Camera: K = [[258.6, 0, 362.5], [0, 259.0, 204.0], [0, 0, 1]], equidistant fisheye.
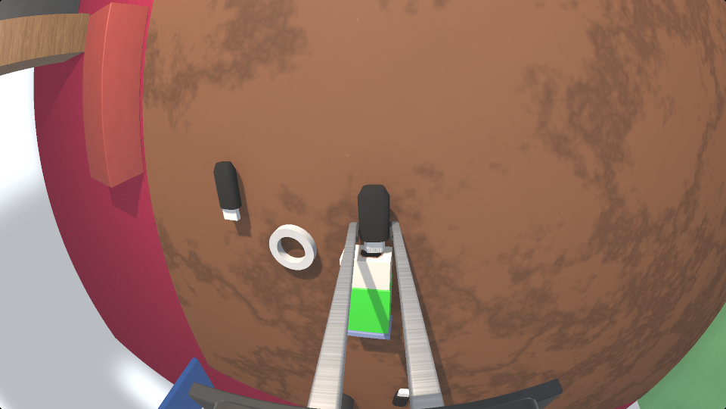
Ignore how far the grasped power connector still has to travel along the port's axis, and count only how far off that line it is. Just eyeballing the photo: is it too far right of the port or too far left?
It's too far right.
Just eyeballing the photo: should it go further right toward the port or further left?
It should go further left.
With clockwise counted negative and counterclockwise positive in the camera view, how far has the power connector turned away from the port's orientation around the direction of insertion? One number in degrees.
+8.0°
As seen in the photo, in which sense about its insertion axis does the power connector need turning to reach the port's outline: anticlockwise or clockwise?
clockwise
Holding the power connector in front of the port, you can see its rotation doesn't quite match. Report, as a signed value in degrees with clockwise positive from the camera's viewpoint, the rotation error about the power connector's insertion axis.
-8.0 degrees
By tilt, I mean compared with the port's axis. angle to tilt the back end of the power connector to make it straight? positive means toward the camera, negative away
-4.2°
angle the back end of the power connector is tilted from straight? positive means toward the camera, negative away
+4.2°
